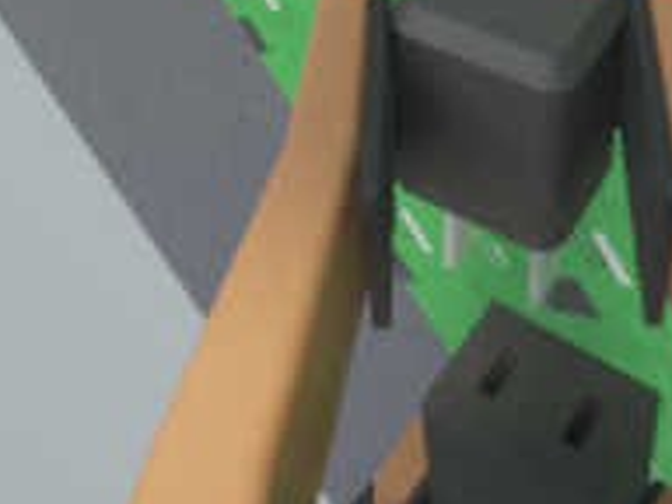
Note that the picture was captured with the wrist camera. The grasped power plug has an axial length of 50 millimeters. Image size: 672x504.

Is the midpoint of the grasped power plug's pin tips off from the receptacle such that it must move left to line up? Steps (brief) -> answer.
Tip at [501, 271], receptacle at [540, 396]
Gap along the axis ≈ 8.2 mm
Pushed straight in, it lands at [501, 304]
Its miss has a component of 38.2 px left
Scale that way ≈ 7.42 px/mm
Offset = 38.2 / 7.42 = 5.1 mm
So: no
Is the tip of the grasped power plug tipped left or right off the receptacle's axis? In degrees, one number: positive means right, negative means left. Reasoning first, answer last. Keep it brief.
Tip at [501, 271]
30 mm back along its center line: [507, 118]
If it were straight, that would be at [497, 130]
The difference has a component of 9.0 px right
At about 8.31 px/mm, that's 9.0 / 8.31 = 1.1 mm
Its rear end leans asin(1.1 / 30) = 2° that way, so its tip points left
So: -2
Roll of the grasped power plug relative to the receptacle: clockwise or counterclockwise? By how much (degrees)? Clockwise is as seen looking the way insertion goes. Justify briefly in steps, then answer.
Across its tip, its midline runs from [455, 249] to [548, 293]
Matched to the receptacle, that would run from [457, 247] to [546, 296]
So it's rolled about 4° counterclockwise
So: 4° counterclockwise
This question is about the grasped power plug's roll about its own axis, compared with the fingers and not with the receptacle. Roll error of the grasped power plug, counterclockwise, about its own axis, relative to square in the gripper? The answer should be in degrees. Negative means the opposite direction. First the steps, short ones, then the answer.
Across its tip, its midline runs from [455, 249] to [548, 293]
Square in the fingers, that would run from [448, 271] to [553, 271]
So it's rolled about 30° clockwise
So: -30
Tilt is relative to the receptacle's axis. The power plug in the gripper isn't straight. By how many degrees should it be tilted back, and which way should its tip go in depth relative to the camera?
4°, tip away from the camera
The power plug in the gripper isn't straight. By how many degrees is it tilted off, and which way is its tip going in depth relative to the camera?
4°, tip toward the camera
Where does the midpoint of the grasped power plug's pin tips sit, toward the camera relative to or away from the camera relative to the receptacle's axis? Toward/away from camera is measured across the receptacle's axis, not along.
away
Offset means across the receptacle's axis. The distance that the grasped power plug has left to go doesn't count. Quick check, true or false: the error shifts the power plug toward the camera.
False
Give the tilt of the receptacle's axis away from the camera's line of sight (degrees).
28
